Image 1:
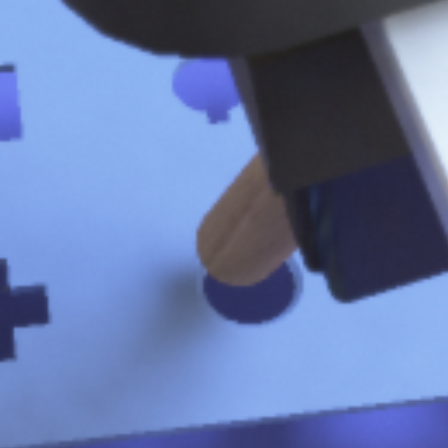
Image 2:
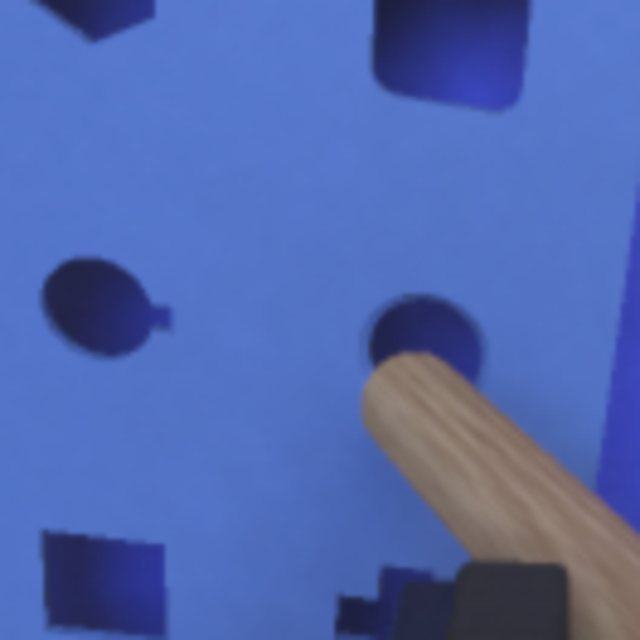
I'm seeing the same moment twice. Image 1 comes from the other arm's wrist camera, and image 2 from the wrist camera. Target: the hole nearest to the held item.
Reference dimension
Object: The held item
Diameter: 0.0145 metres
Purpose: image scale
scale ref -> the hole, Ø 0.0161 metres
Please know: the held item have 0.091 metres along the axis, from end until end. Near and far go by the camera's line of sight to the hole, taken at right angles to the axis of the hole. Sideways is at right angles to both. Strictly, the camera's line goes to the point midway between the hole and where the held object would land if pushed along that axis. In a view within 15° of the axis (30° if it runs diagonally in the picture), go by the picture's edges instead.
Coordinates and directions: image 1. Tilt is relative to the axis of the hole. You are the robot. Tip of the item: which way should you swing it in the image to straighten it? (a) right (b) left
a
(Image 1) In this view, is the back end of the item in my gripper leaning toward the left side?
No
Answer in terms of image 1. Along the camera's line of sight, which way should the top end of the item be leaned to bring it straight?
Away from the camera
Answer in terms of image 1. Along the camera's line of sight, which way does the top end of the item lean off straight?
Toward the camera
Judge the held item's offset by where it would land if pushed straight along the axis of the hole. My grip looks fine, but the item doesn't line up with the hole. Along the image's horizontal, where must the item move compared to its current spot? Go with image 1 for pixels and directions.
To the right of it.
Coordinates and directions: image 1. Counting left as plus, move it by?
-2.3 mm
